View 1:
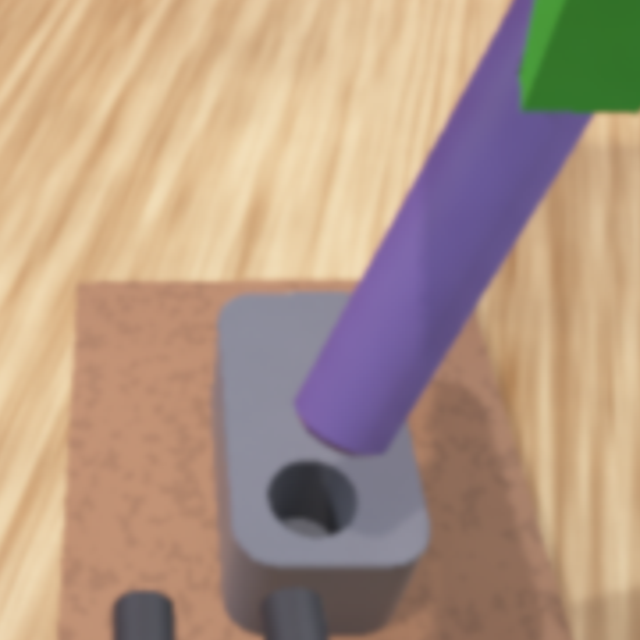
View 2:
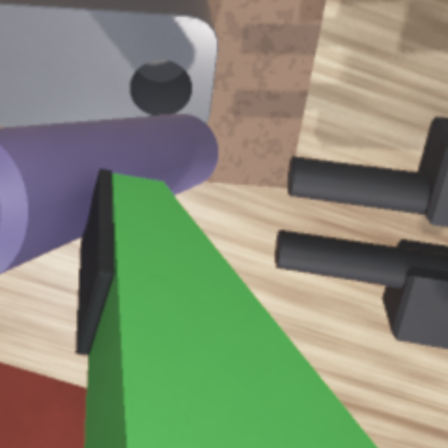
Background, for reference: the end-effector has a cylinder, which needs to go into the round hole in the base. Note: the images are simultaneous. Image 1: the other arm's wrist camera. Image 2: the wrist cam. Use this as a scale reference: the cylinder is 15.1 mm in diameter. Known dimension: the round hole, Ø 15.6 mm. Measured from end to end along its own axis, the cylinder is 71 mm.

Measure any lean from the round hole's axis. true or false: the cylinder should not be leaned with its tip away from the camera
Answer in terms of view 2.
true

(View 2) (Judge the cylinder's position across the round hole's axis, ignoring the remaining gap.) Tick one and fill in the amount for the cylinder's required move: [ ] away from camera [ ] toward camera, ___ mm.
Toward camera, 1.4 mm

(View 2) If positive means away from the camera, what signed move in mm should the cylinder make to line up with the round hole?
-1.4 mm

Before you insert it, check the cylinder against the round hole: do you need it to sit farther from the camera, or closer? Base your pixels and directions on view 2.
Closer

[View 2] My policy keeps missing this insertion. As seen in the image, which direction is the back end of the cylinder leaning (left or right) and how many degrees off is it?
Left, 20 degrees

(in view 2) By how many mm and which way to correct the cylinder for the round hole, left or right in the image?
4.9 mm left

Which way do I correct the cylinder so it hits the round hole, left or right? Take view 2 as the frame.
left
